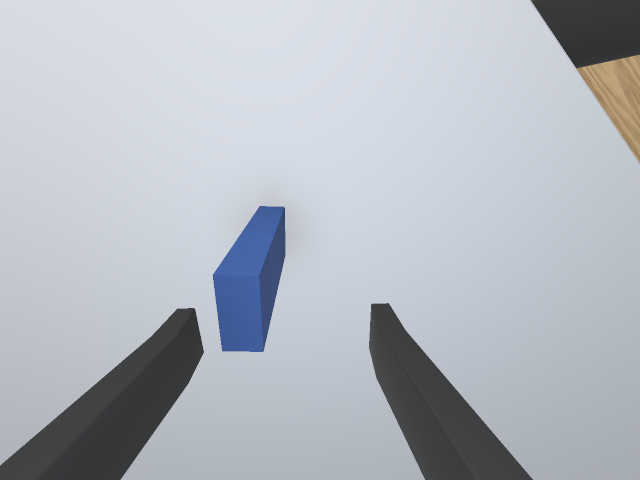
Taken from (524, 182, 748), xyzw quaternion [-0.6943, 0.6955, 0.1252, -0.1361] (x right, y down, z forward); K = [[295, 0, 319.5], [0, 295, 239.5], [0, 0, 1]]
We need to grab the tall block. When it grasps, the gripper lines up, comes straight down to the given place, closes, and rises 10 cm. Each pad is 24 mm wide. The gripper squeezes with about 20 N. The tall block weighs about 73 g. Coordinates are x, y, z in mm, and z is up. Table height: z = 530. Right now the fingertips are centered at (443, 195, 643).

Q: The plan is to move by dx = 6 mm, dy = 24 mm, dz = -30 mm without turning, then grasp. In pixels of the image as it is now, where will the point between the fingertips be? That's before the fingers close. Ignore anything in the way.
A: (244, 281)

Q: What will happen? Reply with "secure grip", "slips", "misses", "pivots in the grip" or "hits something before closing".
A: secure grip

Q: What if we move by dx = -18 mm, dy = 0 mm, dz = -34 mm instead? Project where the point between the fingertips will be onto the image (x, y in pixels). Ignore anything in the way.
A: (292, 316)

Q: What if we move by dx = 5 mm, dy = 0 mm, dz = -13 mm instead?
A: (287, 301)

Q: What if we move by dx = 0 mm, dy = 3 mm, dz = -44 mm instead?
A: (287, 278)
